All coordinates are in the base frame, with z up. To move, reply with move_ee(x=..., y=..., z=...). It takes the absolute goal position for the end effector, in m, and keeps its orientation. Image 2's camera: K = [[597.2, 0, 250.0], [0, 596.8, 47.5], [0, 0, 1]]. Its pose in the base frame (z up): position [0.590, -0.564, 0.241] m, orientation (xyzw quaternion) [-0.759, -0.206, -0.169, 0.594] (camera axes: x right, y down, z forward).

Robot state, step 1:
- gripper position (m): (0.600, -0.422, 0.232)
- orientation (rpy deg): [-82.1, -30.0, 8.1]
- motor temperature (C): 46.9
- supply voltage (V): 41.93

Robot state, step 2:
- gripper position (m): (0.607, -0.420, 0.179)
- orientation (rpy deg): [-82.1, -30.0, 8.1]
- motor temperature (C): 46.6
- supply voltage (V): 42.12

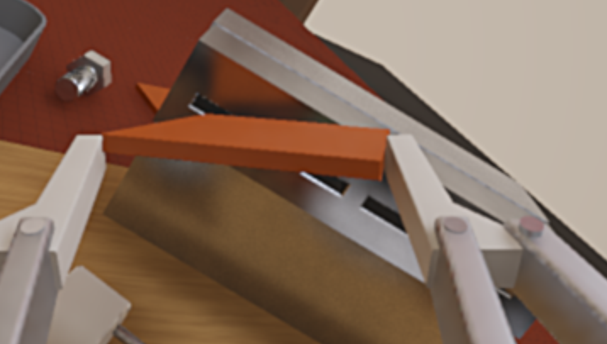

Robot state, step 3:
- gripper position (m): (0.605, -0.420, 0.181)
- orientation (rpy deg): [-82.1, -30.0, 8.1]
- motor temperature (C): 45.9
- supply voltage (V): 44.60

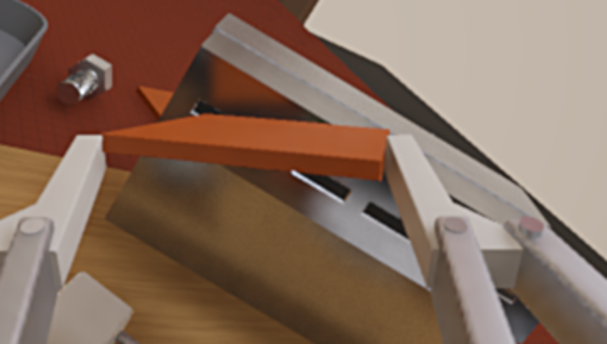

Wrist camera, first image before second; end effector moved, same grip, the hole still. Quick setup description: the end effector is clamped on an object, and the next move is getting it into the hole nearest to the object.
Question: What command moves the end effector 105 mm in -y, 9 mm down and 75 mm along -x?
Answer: move_ee(x=0.530, y=-0.525, z=0.172)

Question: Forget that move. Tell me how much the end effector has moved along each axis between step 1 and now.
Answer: (0.005, 0.002, -0.051)

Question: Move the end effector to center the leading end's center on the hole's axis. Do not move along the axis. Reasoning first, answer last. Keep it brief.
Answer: Now at (0.605, -0.420, 0.181)
Move by (0.000, 0.000, -0.018)
x: 0.605 + 0.000 = 0.605
y: -0.420 + 0.000 = -0.420
z: 0.181 - 0.018 = 0.163
Answer: move_ee(x=0.605, y=-0.420, z=0.163)
